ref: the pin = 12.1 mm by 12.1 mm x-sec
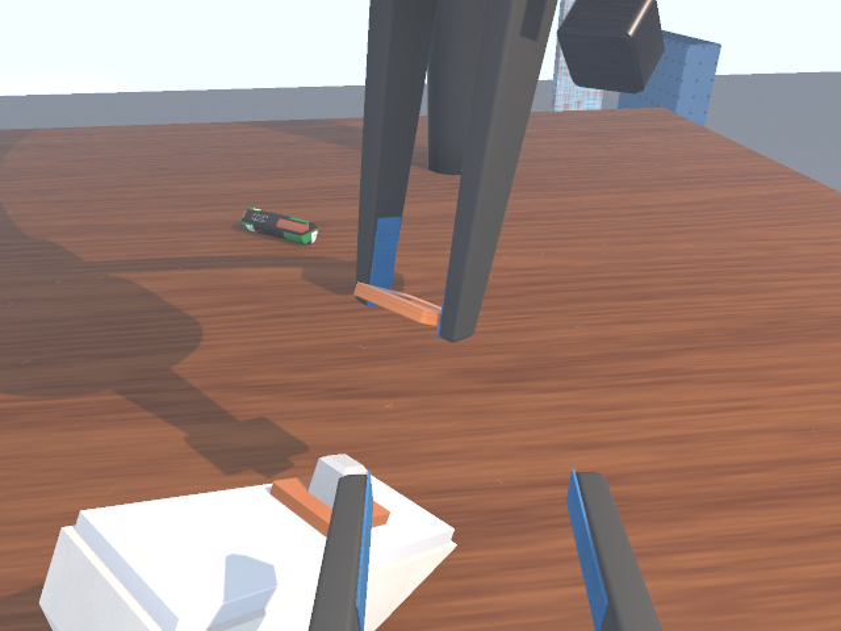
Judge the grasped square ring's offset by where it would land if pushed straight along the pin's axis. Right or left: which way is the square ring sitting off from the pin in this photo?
right
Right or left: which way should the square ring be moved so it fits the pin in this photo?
left
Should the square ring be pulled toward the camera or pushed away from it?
pulled
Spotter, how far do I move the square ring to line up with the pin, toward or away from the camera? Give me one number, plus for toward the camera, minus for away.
+2 mm
